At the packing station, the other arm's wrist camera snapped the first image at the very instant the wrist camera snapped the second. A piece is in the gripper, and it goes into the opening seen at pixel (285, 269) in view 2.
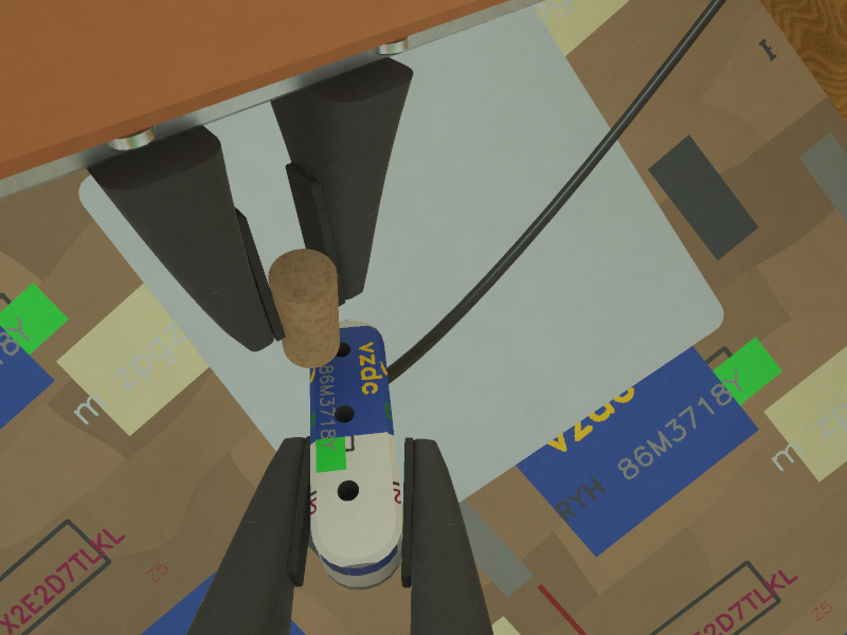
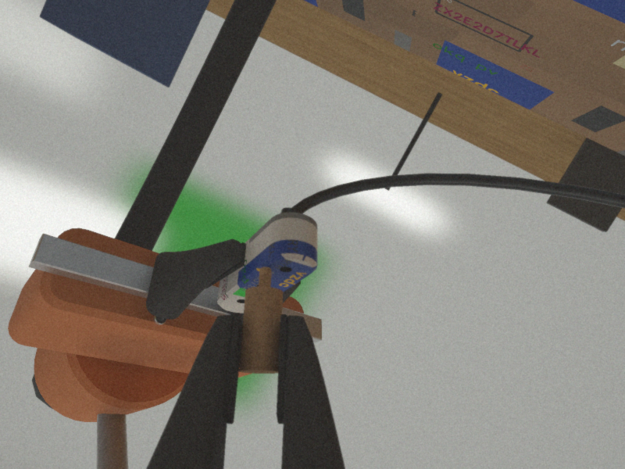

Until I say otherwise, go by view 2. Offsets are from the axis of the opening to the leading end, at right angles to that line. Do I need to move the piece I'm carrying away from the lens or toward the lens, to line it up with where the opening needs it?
I need to move it away from the lens.

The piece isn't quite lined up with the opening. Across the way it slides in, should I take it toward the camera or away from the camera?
away

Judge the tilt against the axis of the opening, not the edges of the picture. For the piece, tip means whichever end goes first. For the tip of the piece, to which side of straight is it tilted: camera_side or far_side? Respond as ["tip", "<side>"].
["tip", "camera_side"]

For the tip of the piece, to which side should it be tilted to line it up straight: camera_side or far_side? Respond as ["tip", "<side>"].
["tip", "far_side"]

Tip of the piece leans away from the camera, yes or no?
No

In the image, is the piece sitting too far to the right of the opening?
No

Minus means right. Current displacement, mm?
6.3 mm

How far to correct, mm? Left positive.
-6.3 mm
